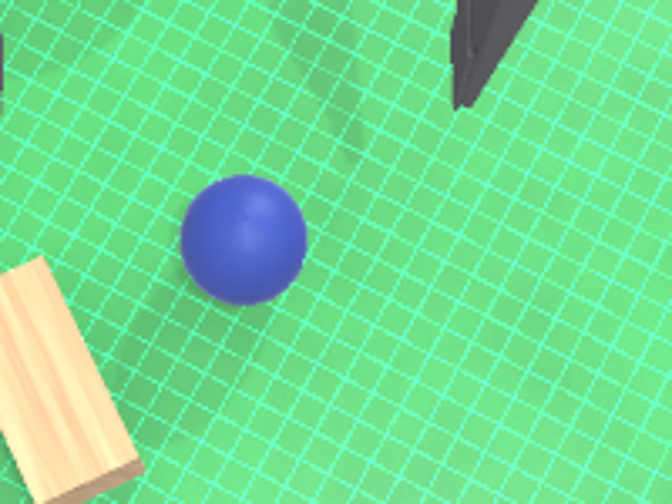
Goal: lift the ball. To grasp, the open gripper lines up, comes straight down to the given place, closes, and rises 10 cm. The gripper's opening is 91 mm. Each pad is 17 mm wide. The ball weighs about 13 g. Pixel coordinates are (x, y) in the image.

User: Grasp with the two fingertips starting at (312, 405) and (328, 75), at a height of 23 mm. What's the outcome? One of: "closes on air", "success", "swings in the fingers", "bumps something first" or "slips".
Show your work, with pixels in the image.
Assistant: Way in: clear.
The fingers overlap it by 6 mm from their tips.
They meet a corner or a slope.
That's too steep for friction to hold.
Answer: slips
